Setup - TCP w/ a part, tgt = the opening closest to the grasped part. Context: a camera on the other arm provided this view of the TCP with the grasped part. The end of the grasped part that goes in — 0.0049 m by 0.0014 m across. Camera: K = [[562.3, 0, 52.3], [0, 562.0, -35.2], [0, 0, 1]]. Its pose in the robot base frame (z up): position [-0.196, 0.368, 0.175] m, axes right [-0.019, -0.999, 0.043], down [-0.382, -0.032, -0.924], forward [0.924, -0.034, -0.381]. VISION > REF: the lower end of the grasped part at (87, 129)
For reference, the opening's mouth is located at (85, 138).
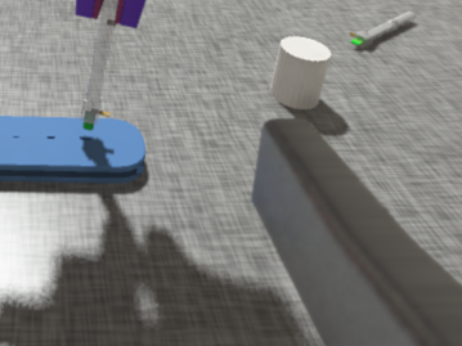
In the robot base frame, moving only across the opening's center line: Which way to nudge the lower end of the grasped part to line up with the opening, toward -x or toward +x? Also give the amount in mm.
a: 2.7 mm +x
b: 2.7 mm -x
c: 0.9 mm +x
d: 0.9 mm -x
b
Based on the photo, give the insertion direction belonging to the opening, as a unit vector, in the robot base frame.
[0.00, 0.00, -1.00]
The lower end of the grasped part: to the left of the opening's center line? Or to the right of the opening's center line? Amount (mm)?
0.6 mm right
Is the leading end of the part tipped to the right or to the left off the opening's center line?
Left
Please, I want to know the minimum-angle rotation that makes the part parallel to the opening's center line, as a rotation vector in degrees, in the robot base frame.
[-5, -1, 0]
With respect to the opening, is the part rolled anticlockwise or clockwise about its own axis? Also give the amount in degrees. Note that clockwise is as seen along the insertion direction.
Unclear from this view: probably between 22° clockwise and 19° anticlockwise. I'd look again from closer, or from another side.
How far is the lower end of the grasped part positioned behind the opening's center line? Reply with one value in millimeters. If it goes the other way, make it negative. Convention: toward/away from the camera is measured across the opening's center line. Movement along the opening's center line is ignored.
+2.8
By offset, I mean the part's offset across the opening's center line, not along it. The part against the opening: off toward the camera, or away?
away
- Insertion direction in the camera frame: [-0.04, 0.92, 0.38]
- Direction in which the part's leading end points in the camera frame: [-0.13, 0.92, 0.37]
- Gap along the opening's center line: 3.0 mm
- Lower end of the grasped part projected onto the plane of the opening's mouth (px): (87, 134)
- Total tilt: 5°
